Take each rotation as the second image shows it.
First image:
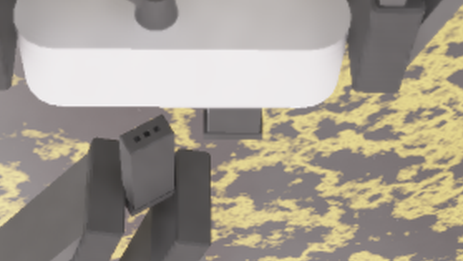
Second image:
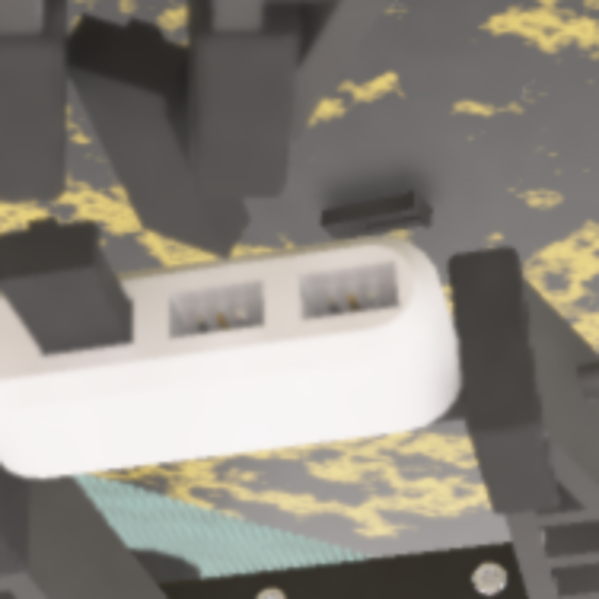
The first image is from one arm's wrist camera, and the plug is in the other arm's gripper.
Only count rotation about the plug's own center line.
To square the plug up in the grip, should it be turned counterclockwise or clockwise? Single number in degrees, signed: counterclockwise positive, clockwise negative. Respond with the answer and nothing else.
+31
